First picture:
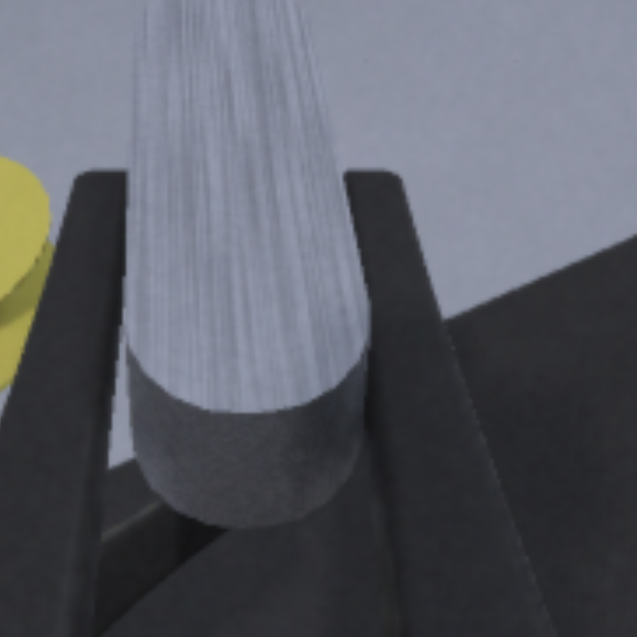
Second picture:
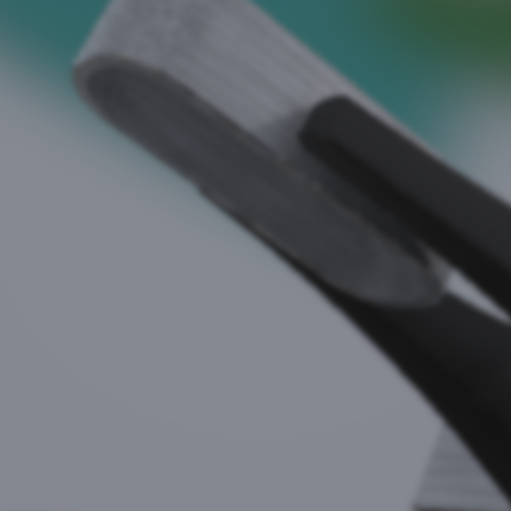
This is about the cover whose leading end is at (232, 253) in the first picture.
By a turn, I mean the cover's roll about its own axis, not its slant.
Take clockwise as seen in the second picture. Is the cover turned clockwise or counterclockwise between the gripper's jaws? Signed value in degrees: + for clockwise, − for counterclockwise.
4
